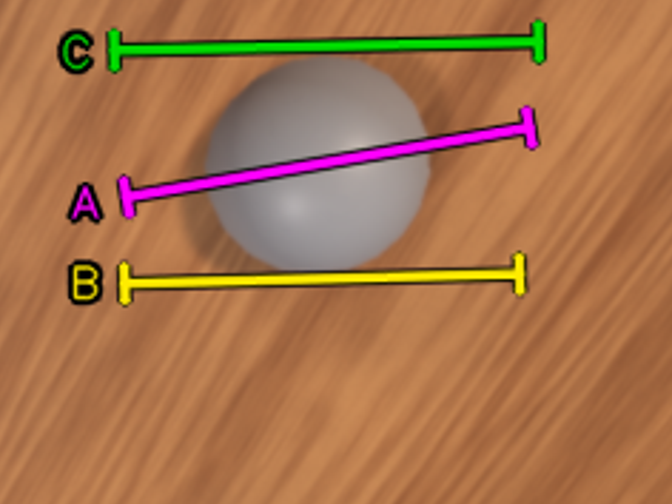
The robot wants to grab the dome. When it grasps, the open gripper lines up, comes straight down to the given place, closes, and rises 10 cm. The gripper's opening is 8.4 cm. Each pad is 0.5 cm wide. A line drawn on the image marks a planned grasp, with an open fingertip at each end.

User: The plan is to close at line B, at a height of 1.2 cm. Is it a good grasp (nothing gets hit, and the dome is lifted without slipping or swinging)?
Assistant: No
